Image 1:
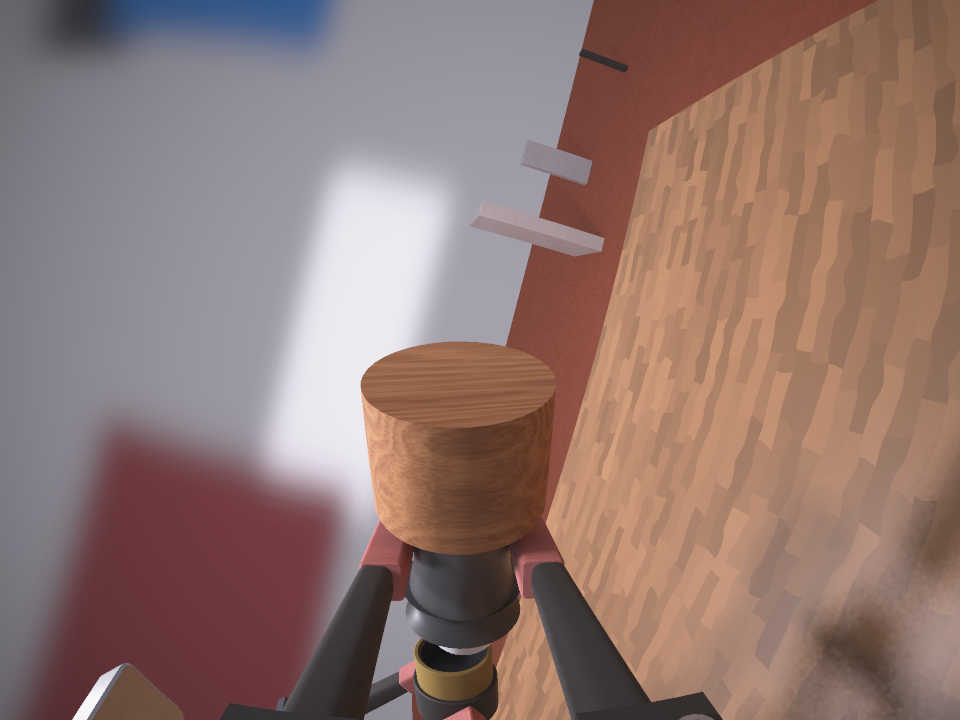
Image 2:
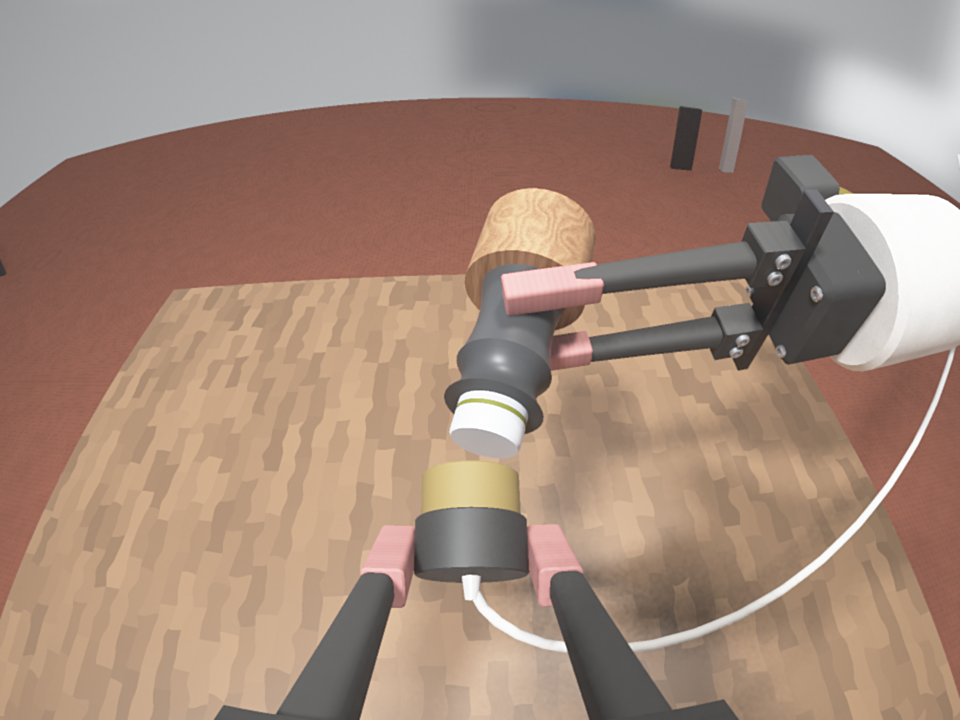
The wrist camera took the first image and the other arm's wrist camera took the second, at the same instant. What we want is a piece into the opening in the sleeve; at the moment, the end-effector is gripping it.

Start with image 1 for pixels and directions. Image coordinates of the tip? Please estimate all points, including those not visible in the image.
(463, 630)
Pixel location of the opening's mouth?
(452, 649)
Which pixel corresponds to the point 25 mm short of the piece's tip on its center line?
(462, 579)
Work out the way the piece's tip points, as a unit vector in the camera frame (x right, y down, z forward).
[-0.01, 0.92, 0.40]
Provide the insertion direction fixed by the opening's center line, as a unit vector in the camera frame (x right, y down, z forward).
[0.03, 0.99, 0.15]
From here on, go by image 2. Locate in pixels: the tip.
(483, 443)
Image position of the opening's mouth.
(470, 476)
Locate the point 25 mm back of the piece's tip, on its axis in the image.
(503, 370)
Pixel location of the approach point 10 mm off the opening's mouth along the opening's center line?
(470, 442)
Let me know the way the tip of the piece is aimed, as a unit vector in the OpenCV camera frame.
[-0.24, 0.82, -0.52]
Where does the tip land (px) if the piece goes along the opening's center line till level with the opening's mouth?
(484, 480)
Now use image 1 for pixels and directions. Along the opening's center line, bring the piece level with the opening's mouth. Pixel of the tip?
(465, 655)
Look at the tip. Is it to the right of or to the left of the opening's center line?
right
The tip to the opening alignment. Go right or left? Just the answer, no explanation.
left
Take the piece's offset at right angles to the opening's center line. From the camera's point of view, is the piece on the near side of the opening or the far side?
The near side.
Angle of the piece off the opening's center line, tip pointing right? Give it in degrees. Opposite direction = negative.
-1
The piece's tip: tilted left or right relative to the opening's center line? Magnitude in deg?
1° left
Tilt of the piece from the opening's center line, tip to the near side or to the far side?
far side
